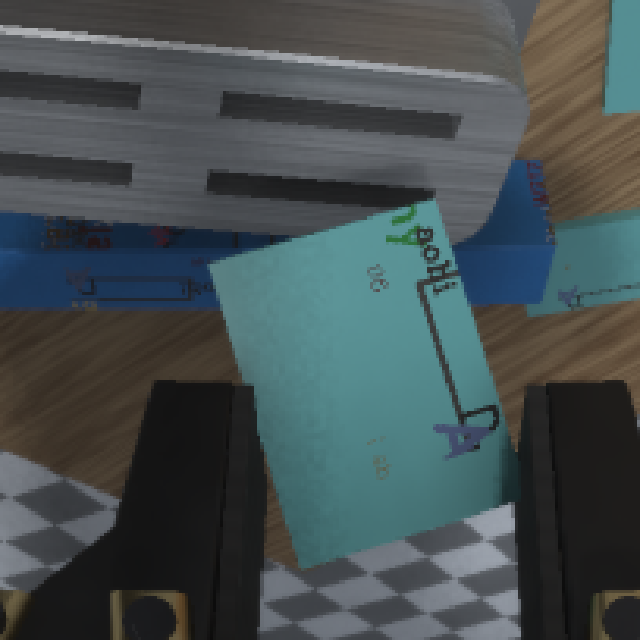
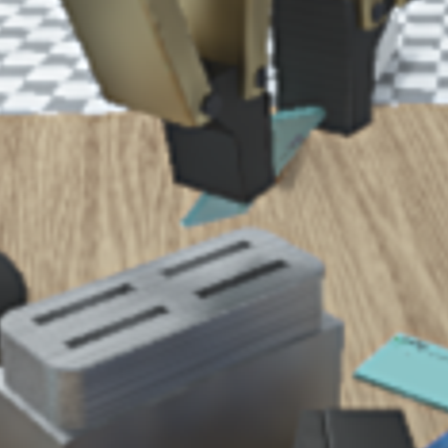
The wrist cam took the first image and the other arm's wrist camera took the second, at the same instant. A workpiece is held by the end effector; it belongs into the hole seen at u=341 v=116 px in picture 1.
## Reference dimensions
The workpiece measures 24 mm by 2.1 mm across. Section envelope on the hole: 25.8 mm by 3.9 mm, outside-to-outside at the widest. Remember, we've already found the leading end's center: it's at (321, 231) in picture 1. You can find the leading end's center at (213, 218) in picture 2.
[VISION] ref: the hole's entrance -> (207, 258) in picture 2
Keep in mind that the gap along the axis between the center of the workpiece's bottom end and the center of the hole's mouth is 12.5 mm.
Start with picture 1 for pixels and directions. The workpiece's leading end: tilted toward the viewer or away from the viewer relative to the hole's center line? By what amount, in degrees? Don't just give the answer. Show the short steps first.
If it were straight, the workpiece would be seen about 51° from end-on
It's seen about 82° from end-on
Its rear end leans 82 - 51 = 31° away from the viewer, so its leading end points toward the viewer
Answer: toward, 31°

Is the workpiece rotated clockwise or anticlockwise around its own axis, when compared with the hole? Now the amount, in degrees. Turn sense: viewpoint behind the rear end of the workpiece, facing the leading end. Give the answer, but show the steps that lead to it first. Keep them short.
Across its leading end, its midline runs from (208, 264) to (433, 199)
Matched to the hole, that would run from (210, 259) to (427, 204)
So it's rolled about 12° anticlockwise
Answer: anticlockwise, 12°

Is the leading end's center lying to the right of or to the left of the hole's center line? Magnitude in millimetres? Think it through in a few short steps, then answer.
Leading end at (321, 231), hole at (341, 116)
Gap along the axis ≈ 12.5 mm
Pushed straight in, it lands at (317, 142)
Its miss has a component of 25.5 px to the left
Scale that way ≈ 9.36 px/mm
Offset = 25.5 / 9.36 = 2.7 mm
Answer: left, 2.7 mm

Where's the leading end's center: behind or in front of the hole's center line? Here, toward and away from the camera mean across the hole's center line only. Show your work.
Picture 1: leading end at (321, 231), hole at (341, 116)
Picture 2: leading end at (213, 218), hole at (207, 258)
Let g be the gap along the axis, d the offset away from picture 1's camera, and s the offset to the right in picture 1
s ≈ -2.7 mm
In picture 1 it looks 11.6 mm out along the axis: 0.72 g + 0.7 d + 0.01 s = 11.6
In picture 2 it looks 8.9 mm out along the axis: 0.88 g - 0.29 d + 0.37 s = 8.9
Solving: g = 12.5 mm, d = 3.8 mm
Answer: behind
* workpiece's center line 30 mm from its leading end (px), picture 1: (409, 514)
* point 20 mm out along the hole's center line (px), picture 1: (351, 265)
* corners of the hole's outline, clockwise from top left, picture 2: (157, 271), (244, 239), (255, 245), (167, 278)
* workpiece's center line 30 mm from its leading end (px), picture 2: (291, 119)
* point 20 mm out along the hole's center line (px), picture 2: (207, 179)
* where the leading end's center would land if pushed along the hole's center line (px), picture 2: (213, 267)
